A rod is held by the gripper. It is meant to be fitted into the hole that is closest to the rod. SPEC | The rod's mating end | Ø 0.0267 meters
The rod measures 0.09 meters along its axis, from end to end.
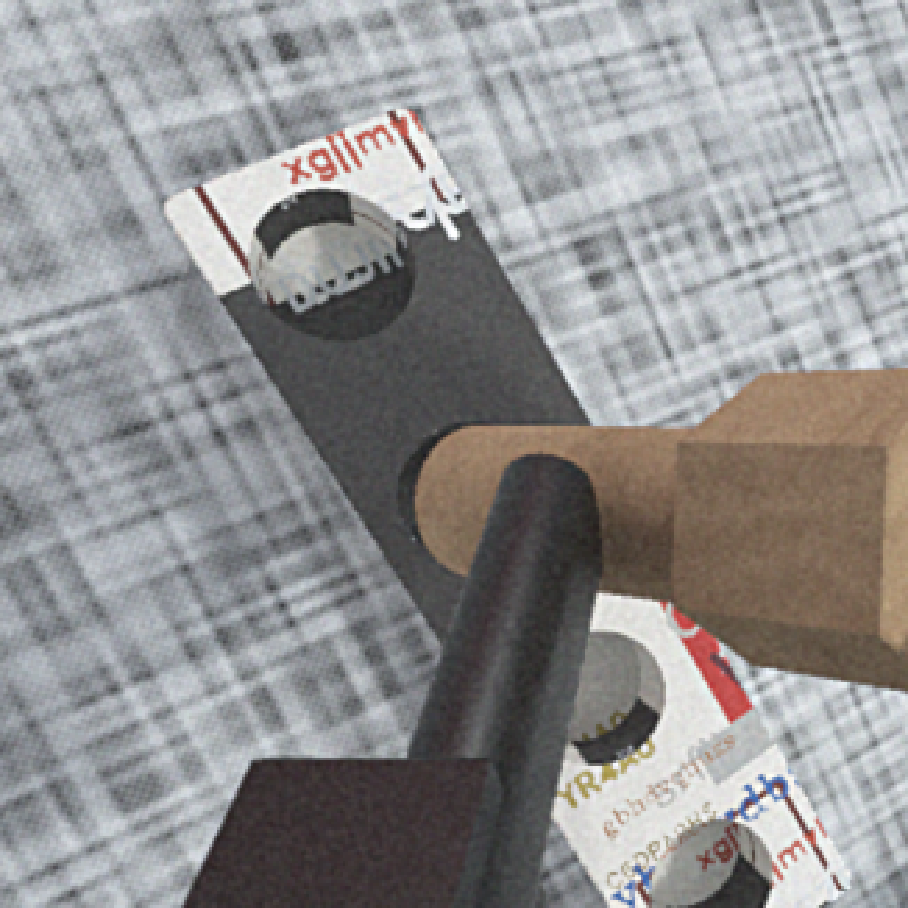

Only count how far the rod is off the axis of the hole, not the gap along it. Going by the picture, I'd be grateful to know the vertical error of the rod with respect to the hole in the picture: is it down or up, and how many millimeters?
Down, 1.7 mm

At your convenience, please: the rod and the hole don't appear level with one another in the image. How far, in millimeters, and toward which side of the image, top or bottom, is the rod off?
Toward the bottom, 1.7 mm

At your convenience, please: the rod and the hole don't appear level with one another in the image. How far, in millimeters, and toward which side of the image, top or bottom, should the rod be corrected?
Toward the top, 1.7 mm

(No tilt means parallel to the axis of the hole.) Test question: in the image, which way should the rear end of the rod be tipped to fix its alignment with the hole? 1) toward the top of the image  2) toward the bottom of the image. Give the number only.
1

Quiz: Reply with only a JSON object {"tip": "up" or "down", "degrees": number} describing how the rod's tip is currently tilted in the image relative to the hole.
{"tip": "up", "degrees": 3}

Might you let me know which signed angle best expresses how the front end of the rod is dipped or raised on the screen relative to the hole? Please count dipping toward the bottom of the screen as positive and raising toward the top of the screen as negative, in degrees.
-3°

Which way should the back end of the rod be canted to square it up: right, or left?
It should be canted left.

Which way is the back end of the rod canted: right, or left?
It's canted right.
